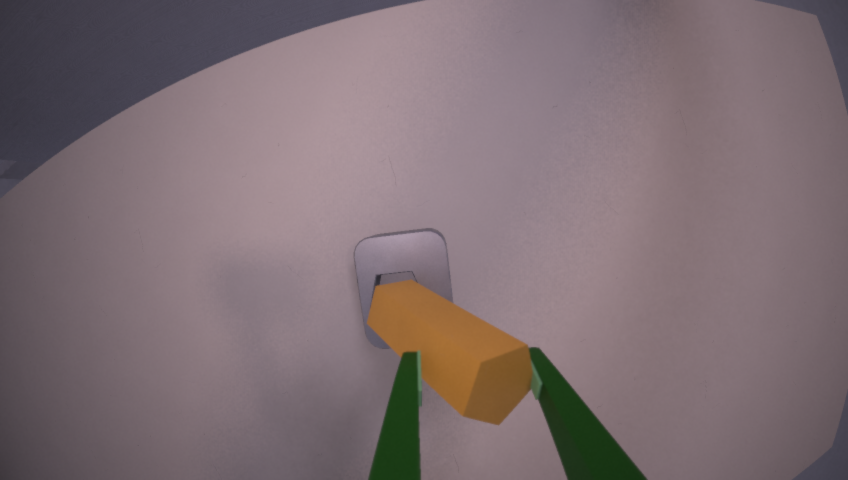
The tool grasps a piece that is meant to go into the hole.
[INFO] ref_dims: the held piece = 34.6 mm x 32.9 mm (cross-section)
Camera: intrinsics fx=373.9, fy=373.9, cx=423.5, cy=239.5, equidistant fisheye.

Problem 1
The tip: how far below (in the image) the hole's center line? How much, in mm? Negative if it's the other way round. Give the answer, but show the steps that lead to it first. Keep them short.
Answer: Tip at [395, 307], hole at [397, 297]
Gap along the axis ≈ 23.8 mm
Pushed straight in, it lands at [399, 298]
Its miss has a component of 0.7 px toward the bottom of the picture
Scale that way ≈ 1.58 px/mm
Offset = 0.7 / 1.58 = 0.4 mm
Final answer: +0.4
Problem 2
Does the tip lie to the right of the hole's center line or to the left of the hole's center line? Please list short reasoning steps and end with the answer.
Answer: Tip at [395, 307], hole at [397, 297]
Gap along the axis ≈ 23.8 mm
Pushed straight in, it lands at [399, 298]
Its miss has a component of 2.6 px right
Scale that way ≈ 1.61 px/mm
Offset = 2.6 / 1.61 = 1.6 mm
Final answer: right
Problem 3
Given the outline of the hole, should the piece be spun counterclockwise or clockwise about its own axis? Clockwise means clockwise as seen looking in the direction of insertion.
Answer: counterclockwise
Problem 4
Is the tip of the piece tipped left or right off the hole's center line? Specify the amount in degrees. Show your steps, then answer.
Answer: Tip at [395, 307]
50 mm back along its center line: [442, 344]
If it were straight, that would be at [381, 336]
The difference has a component of 59.9 px right
At about 2.3 px/mm, that's 59.9 / 2.3 = 26.0 mm
Its back end leans asin(26.0 / 50) = 31° that way, so its tip points left
Final answer: 31° left
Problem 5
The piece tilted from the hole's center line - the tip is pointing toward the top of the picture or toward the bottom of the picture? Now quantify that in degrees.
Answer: 6° up
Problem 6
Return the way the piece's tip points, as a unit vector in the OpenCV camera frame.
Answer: [-0.48, -0.17, 0.86]
